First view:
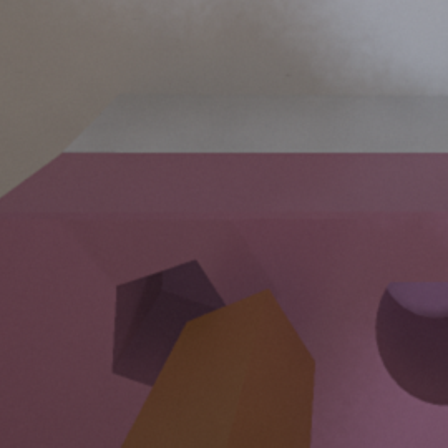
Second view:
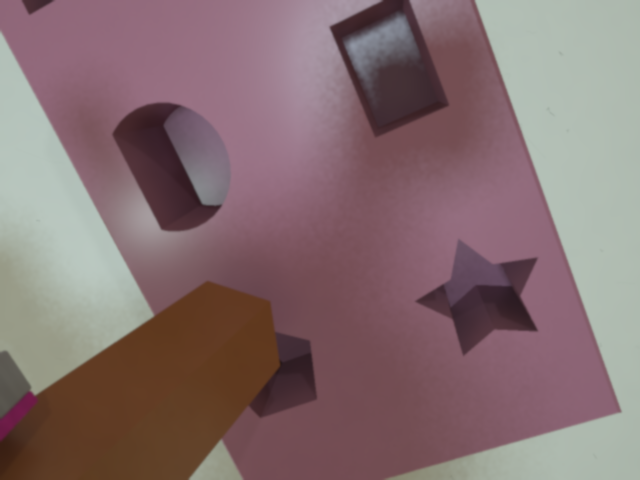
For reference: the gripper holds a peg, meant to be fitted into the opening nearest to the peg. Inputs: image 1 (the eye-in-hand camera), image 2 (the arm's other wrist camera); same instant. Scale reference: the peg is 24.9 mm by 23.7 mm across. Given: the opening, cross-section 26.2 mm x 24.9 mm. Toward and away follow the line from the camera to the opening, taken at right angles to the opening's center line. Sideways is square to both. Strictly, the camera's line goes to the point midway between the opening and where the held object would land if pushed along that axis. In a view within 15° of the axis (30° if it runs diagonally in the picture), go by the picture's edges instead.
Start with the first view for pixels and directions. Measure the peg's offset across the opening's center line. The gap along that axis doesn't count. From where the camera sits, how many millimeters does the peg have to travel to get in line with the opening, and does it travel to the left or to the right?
15.4 mm, to the left

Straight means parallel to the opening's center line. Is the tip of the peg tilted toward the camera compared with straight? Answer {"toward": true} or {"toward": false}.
{"toward": false}

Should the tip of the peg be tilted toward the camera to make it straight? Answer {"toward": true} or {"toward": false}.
{"toward": true}
